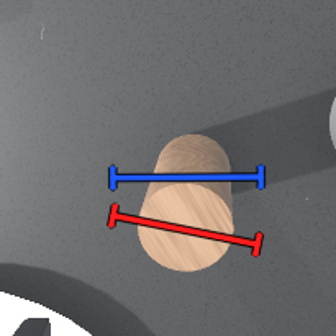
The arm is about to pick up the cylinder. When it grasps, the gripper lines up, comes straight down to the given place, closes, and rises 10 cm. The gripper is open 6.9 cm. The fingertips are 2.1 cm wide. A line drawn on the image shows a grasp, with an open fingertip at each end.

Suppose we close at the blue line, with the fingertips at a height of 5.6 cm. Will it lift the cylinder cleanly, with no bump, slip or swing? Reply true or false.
true
